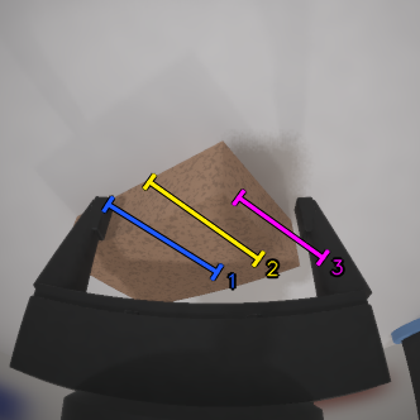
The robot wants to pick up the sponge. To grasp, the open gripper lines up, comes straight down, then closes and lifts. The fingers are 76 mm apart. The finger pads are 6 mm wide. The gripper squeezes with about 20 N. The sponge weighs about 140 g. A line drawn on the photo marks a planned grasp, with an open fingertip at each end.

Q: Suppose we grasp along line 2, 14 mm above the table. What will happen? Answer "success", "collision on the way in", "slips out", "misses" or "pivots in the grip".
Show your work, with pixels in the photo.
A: Open fingertips: (149, 181) and (258, 258)
Way in: clear.
The fingers overlap it by 14 mm from their tips.
Width at the pads: 64 mm
Once gripped, the pads press on it head-on.
Weight: about 140 g
Center of mass: (175, 244), 24 mm horizontally from the middle of where it's gripped
The pads can hold that.
Answer: success
